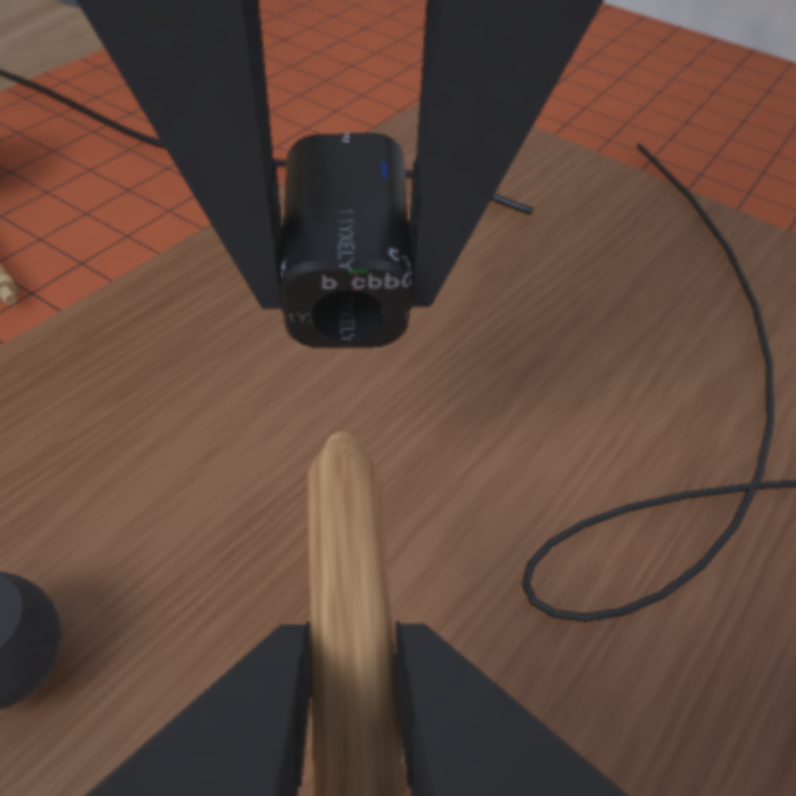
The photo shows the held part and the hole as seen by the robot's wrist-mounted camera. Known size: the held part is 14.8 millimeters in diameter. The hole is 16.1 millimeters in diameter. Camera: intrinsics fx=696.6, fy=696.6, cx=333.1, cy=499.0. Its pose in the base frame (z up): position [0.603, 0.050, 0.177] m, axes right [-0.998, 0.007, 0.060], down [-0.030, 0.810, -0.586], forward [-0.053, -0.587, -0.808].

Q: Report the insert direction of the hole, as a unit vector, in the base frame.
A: [0.00, -0.99, 0.17]

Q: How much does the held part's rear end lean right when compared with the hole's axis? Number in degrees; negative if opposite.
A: 2

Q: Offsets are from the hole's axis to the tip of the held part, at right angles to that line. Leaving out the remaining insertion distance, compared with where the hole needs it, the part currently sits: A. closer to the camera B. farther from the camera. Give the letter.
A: B

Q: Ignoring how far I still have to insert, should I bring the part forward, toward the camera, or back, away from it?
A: I should bring it forward.

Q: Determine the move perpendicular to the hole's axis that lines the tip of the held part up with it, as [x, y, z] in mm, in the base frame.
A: [-1.1, 0.9, 5.1]

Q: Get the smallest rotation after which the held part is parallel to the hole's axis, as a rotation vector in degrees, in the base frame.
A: [-1, 0, -2]

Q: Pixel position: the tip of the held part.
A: [341, 439]

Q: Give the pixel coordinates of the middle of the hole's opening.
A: [348, 316]

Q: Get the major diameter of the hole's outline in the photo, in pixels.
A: 74 px

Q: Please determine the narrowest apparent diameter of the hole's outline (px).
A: 50 px

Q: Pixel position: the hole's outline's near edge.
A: [348, 290]

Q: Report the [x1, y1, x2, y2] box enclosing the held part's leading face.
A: [329, 432, 353, 445]

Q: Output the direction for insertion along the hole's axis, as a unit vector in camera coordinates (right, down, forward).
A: [0.00, -0.90, 0.44]

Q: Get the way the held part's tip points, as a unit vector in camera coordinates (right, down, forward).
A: [-0.04, -0.89, 0.46]

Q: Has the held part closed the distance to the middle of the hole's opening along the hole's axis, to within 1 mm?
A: No

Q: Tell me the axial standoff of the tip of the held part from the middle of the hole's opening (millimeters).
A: 27.9 mm

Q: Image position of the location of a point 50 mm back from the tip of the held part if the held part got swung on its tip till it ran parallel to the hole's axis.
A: [342, 685]

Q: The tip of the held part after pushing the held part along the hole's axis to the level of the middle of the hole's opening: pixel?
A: [341, 331]
